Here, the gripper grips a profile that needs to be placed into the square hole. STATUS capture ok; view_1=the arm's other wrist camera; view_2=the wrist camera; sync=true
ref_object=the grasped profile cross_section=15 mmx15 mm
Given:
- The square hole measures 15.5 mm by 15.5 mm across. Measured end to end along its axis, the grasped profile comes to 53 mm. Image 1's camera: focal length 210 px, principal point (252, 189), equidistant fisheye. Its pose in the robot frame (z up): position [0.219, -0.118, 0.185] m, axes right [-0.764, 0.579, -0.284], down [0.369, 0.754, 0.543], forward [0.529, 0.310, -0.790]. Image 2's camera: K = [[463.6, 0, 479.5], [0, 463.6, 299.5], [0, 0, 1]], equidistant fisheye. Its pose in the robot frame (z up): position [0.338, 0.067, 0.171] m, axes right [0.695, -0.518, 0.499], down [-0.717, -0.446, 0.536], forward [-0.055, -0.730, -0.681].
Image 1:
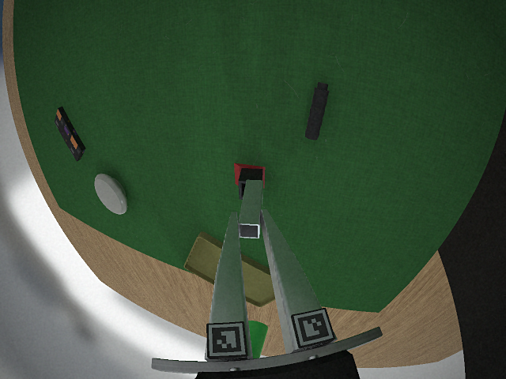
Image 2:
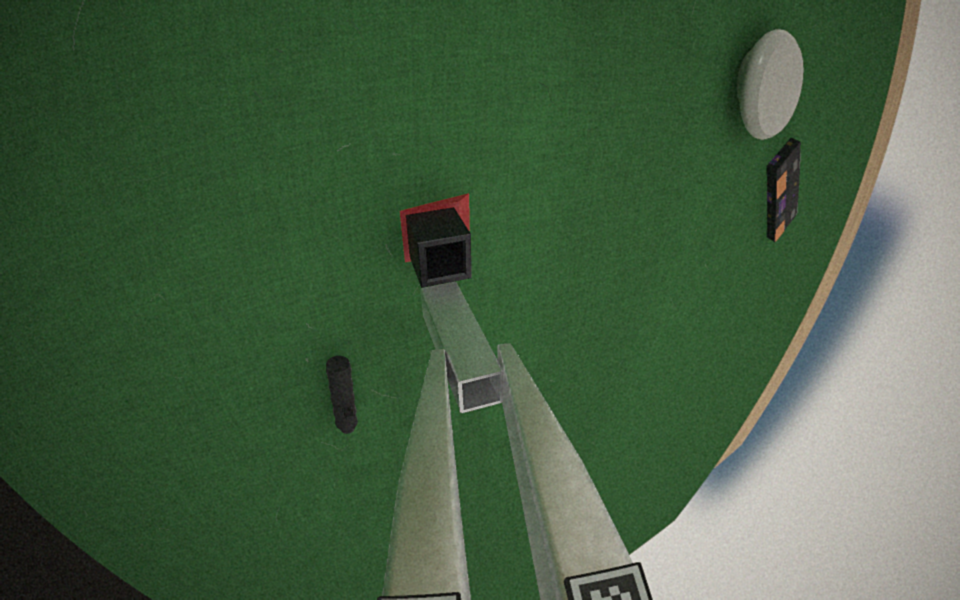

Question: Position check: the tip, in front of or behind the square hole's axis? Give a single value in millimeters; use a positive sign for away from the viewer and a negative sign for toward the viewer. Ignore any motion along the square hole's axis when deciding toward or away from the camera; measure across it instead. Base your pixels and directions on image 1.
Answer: -12.1
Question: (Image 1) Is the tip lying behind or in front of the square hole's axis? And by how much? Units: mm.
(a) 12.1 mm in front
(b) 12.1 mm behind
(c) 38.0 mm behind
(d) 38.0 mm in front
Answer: a
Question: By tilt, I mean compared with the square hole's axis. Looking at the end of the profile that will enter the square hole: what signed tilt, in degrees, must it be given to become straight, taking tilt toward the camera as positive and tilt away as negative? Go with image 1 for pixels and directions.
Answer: -2.3°
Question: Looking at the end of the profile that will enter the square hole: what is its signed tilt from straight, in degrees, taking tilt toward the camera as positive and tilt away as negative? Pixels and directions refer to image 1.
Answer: 2.3°
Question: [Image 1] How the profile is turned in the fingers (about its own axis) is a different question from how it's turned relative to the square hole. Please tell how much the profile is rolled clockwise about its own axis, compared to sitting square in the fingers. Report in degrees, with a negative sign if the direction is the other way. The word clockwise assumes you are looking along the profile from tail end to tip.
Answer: -0.3
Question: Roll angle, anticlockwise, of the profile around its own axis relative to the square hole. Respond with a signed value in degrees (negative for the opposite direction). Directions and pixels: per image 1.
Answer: +0.3
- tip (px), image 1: (254, 186)
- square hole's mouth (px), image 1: (249, 191)
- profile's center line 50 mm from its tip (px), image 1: (249, 228)
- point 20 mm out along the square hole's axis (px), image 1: (247, 203)
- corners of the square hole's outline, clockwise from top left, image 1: (241, 184), (258, 184), (257, 197), (242, 197)
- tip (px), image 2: (439, 300)
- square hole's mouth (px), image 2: (445, 261)
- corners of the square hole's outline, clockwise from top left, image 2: (426, 248), (463, 242), (464, 273), (428, 280)
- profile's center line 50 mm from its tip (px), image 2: (478, 386)
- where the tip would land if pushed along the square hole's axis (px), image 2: (434, 286)
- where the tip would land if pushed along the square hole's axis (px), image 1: (255, 181)
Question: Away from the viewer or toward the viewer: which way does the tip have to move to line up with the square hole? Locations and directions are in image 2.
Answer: toward
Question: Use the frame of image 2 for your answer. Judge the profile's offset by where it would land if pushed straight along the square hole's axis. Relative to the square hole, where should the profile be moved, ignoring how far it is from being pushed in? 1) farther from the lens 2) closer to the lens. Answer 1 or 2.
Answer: 2
